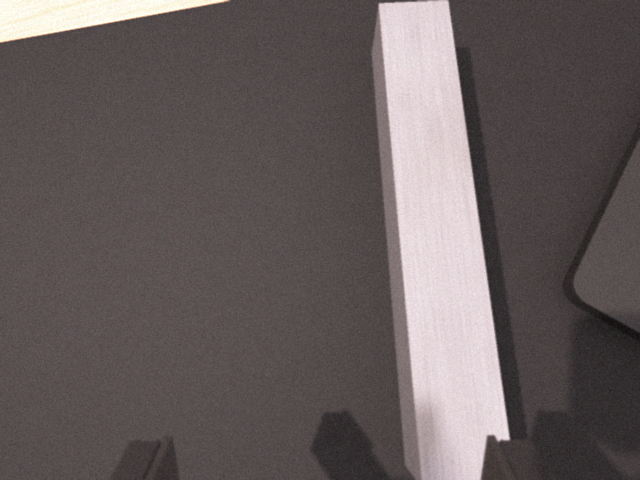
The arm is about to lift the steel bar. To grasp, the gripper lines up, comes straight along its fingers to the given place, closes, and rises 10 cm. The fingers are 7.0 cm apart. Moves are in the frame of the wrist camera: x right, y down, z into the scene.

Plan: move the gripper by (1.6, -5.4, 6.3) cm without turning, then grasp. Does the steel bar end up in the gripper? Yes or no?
No
